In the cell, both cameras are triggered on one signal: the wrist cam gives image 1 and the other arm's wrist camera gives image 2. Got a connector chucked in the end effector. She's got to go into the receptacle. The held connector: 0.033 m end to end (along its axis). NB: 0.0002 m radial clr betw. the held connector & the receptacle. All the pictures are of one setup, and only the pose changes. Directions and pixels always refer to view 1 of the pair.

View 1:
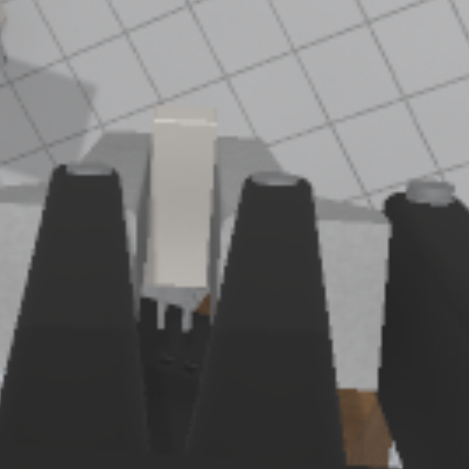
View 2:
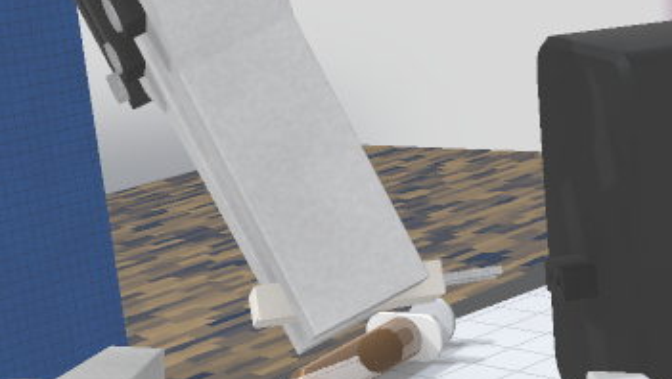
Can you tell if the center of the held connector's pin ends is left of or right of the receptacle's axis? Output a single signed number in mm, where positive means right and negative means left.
-0.9
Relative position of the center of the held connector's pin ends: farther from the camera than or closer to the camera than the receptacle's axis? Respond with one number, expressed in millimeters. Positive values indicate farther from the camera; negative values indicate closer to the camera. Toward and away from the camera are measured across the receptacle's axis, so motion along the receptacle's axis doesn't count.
-2.1
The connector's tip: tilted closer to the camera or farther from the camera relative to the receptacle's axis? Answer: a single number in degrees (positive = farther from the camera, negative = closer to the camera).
0.1
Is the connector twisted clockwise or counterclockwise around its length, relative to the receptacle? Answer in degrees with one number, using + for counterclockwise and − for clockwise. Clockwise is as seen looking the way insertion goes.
22.0
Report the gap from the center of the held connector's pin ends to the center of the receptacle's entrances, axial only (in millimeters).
7.7 mm

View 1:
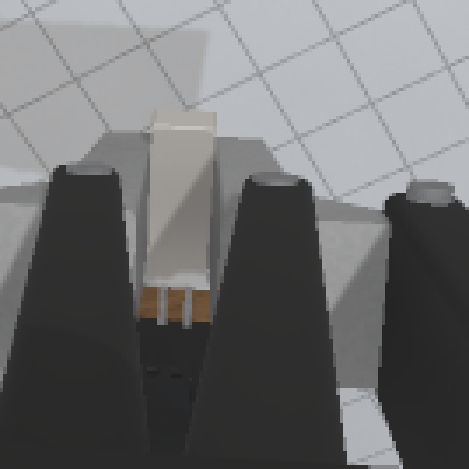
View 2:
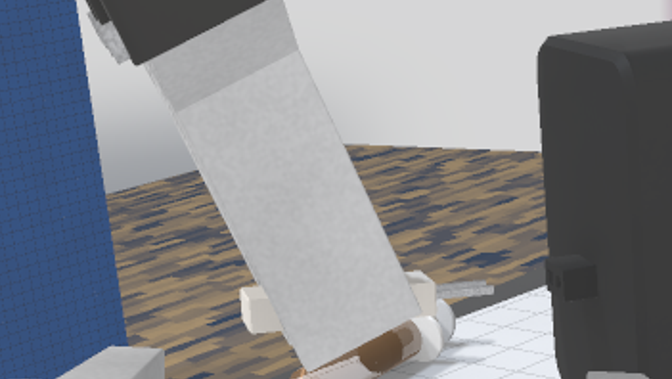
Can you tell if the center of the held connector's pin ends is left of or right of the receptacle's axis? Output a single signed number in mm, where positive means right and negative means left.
1.1
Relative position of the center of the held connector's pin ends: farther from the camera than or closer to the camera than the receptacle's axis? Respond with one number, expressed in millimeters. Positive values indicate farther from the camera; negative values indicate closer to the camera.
-0.2
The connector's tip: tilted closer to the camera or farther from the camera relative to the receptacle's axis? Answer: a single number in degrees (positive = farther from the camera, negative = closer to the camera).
2.9
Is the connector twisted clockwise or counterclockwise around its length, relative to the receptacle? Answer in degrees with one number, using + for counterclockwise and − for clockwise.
1.5
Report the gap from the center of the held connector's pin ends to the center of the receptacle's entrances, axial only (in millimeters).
8.8 mm

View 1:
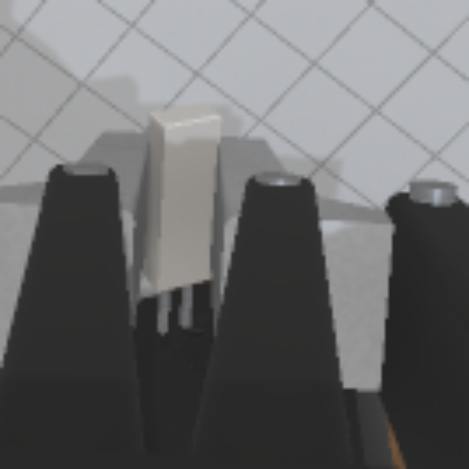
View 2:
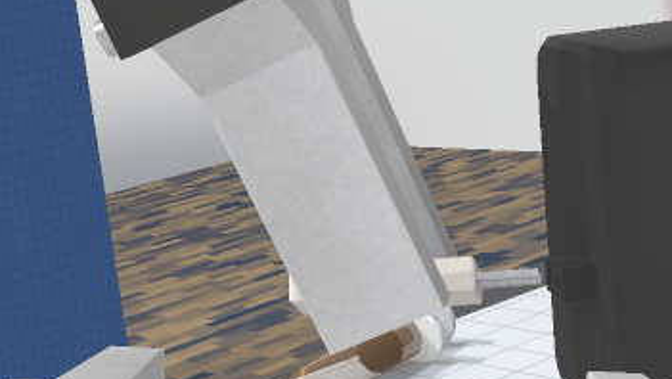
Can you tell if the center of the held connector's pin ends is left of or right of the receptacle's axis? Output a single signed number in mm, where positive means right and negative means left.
-4.3
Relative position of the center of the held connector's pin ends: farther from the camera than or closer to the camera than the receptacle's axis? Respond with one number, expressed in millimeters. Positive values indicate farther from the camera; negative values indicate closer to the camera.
-0.9
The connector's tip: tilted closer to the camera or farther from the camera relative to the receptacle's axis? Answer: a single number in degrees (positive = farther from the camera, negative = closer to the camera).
4.7
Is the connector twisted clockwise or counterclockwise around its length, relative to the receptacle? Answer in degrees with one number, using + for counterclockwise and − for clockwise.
29.0
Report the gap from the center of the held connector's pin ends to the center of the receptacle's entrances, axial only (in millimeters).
3.1 mm

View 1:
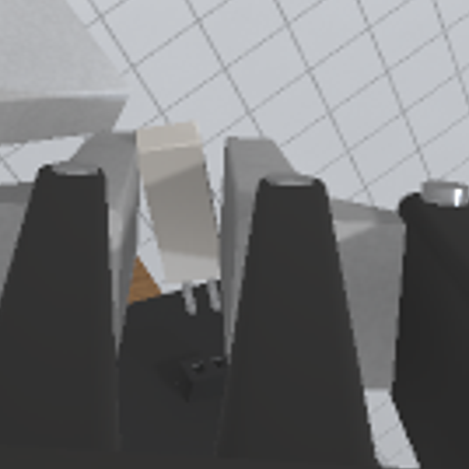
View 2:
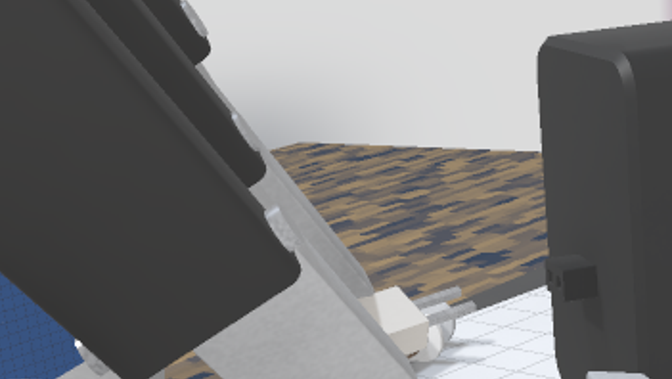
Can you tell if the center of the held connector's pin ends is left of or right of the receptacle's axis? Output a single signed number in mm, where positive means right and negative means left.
-2.4
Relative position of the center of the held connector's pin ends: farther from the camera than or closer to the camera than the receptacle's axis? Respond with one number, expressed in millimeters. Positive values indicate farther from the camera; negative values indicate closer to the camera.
-2.0
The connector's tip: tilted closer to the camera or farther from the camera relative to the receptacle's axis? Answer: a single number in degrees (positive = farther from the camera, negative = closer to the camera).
6.8
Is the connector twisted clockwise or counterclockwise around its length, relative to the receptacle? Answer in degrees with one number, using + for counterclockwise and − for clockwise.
-25.3
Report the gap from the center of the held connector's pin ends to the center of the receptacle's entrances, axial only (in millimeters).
13.1 mm

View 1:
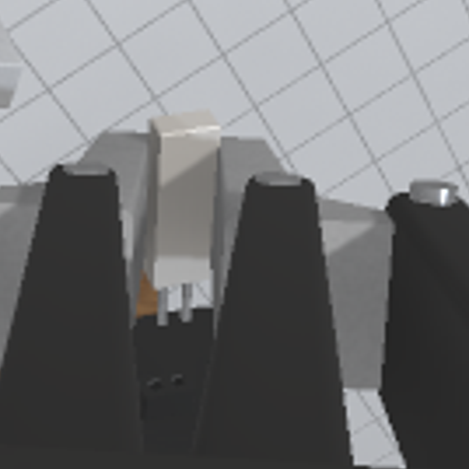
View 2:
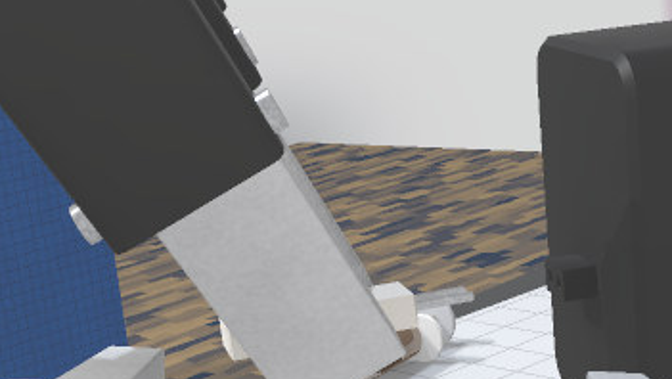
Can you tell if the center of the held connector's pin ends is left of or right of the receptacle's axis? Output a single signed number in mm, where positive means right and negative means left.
0.0
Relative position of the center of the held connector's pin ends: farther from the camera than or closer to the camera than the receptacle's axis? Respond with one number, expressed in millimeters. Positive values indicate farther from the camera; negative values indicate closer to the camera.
0.0
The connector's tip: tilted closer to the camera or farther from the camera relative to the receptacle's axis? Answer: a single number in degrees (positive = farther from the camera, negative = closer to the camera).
-0.5
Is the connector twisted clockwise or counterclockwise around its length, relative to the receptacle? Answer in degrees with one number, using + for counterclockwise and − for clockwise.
0.6
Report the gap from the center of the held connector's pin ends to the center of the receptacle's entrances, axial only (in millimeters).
11.9 mm
